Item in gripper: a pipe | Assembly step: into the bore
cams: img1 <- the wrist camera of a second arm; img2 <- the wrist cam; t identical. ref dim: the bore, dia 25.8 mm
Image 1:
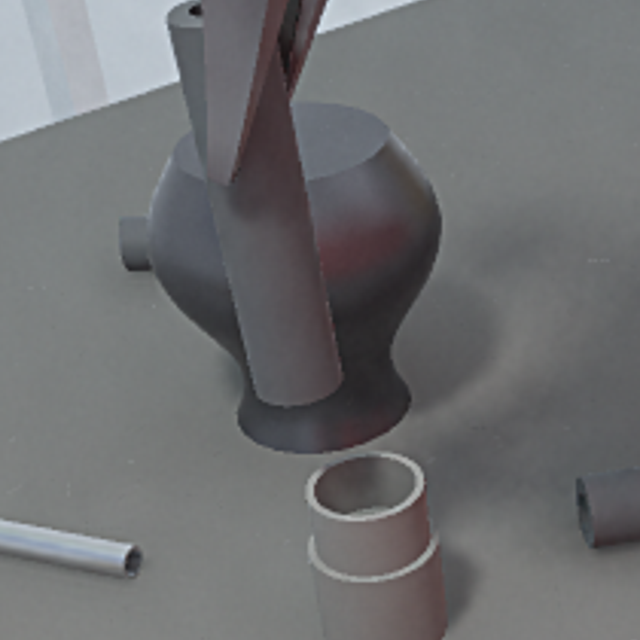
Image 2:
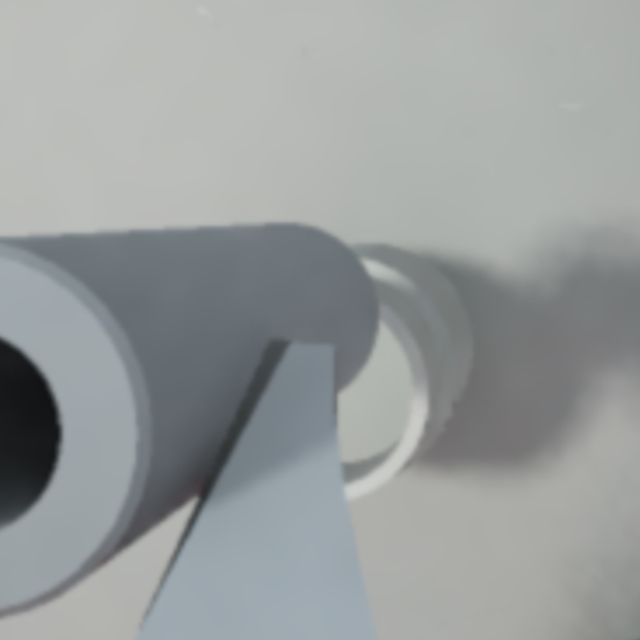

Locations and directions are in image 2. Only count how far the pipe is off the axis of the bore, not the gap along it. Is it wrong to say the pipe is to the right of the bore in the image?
No
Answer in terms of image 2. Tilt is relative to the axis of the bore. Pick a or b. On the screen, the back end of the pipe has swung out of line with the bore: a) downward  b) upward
b
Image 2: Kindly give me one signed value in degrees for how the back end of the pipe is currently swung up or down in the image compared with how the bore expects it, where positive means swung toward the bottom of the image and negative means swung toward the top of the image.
-2°
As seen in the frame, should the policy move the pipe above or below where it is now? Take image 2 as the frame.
Below
